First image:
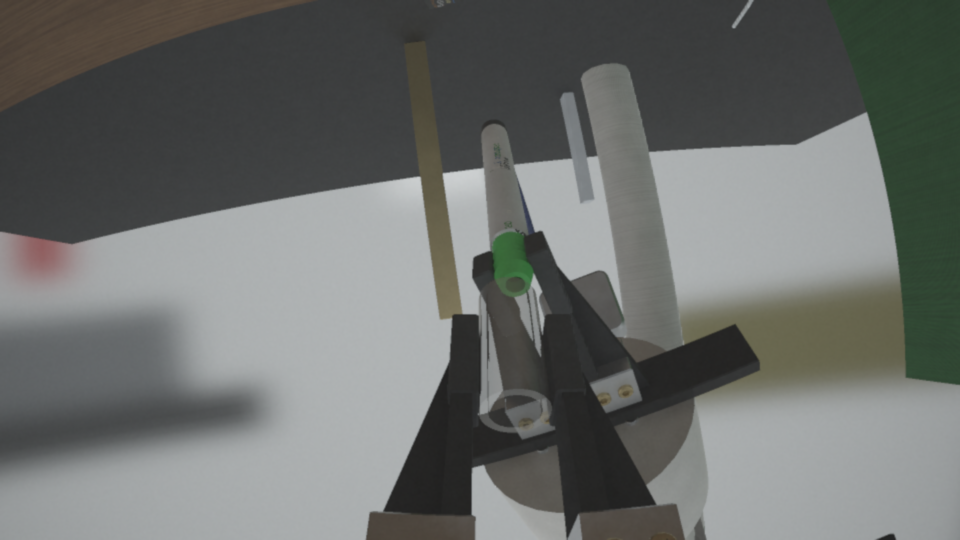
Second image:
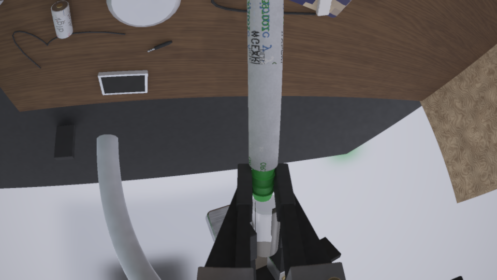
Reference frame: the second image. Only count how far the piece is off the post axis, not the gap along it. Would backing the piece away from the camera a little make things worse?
Yes
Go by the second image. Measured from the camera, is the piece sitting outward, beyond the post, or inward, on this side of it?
Outward
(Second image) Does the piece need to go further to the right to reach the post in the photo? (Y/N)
N
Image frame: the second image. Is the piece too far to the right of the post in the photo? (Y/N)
Y
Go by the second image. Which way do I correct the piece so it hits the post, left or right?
left
